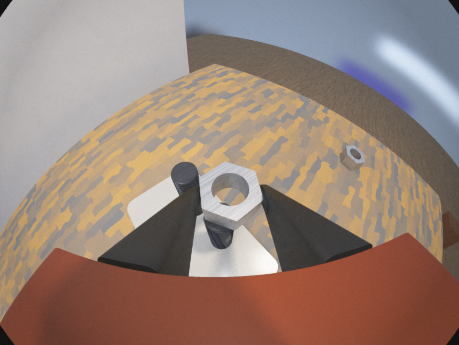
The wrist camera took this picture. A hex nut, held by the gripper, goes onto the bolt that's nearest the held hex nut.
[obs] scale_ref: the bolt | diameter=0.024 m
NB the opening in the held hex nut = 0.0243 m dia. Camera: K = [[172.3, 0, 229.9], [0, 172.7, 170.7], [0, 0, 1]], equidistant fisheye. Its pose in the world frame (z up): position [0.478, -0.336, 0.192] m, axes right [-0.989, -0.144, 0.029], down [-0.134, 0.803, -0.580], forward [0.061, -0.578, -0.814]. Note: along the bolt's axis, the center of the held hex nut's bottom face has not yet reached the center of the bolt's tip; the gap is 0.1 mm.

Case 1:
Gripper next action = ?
Move the hex nut 7.2 mm left and 11.3 mm toward the camera. Then push it straight on.
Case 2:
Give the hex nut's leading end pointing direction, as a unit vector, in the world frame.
[0.00, 0.00, -1.00]
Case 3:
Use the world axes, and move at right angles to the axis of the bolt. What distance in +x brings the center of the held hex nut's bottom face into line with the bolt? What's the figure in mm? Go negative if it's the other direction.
5.3
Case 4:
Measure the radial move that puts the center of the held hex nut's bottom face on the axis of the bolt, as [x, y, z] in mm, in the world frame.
[5.3, 12.3, 0.0]
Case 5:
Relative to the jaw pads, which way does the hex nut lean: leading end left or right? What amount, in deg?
0 degrees
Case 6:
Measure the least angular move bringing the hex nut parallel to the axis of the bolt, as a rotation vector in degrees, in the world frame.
[0, 0, 0]
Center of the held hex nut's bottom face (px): [229, 202]
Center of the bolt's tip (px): [219, 216]
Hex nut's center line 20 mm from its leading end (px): [230, 188]
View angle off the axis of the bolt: 20 degrees
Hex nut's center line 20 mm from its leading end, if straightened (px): [230, 188]
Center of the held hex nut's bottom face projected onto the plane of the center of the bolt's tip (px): [229, 202]
